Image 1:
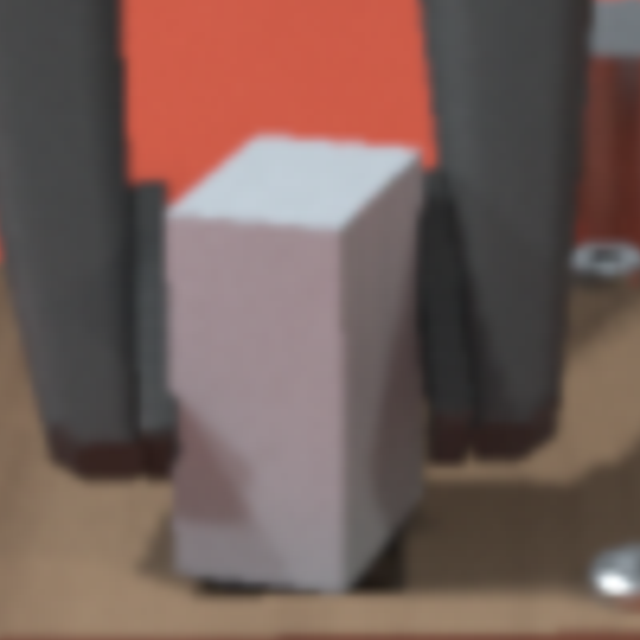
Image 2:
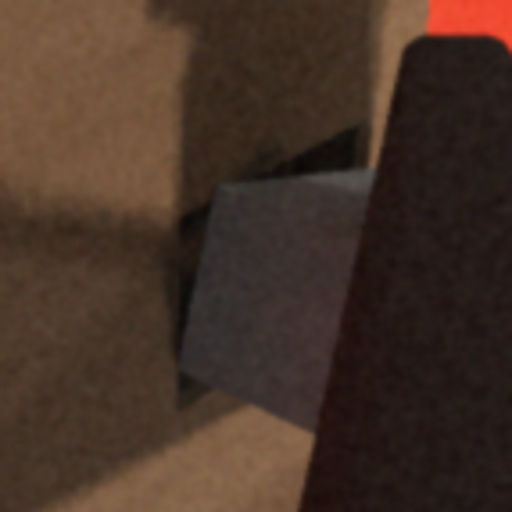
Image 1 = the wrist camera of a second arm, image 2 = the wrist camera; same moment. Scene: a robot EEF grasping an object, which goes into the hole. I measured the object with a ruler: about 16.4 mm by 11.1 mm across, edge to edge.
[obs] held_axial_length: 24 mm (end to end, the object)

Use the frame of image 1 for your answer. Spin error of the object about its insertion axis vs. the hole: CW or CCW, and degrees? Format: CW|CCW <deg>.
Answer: CW 17
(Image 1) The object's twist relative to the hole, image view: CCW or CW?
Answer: CW
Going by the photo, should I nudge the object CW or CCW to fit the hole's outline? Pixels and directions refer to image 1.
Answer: Nudge it 17° CCW.
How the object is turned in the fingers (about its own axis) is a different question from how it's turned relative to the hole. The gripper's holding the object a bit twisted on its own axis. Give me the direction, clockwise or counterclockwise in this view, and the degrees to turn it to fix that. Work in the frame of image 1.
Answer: Counterclockwise, 23°
